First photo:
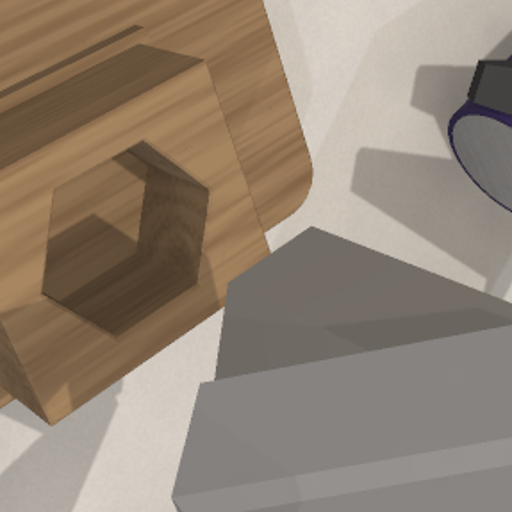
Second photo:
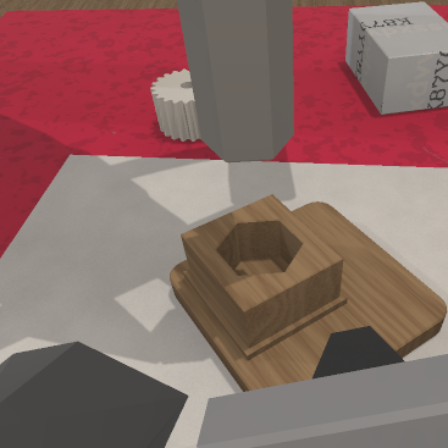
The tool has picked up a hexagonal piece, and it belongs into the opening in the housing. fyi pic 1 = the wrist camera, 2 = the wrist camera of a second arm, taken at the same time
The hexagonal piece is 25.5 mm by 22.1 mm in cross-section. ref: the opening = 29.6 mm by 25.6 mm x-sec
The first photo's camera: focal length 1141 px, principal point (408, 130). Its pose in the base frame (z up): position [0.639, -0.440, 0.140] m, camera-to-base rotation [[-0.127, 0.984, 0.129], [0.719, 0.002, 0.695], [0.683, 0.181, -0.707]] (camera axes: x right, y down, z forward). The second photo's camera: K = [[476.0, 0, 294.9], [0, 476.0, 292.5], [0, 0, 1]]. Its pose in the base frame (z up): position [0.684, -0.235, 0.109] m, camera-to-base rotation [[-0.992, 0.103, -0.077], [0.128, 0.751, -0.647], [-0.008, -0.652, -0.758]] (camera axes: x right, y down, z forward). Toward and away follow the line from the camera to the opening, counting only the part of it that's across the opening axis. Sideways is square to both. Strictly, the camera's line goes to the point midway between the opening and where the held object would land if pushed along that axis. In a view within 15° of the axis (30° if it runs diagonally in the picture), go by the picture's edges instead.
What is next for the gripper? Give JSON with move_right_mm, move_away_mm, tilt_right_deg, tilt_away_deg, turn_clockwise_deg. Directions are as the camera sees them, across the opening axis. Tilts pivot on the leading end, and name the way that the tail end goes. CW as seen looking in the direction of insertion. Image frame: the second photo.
{"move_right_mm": 0.6, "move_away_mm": -0.8, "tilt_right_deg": 0, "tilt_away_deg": 0, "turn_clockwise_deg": 0}
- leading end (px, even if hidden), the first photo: (290, 325)
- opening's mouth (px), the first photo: (131, 240)
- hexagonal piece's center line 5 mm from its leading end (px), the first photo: (315, 338)
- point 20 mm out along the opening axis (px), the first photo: (208, 277)
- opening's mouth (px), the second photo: (259, 245)
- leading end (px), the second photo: (248, 141)
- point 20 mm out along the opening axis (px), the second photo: (255, 198)
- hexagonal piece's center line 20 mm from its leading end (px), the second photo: (241, 68)
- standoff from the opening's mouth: 39.2 mm
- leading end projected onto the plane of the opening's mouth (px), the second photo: (257, 243)
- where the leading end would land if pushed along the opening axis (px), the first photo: (126, 244)
